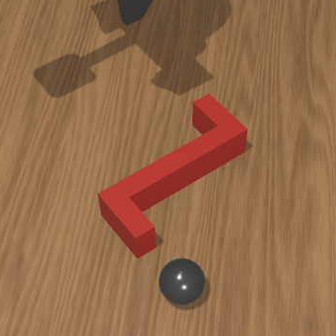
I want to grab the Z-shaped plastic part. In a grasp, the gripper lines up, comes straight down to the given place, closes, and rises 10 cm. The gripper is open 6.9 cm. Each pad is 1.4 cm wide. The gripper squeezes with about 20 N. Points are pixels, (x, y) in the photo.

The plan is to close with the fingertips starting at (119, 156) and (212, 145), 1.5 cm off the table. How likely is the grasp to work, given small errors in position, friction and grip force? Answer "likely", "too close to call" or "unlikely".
unlikely
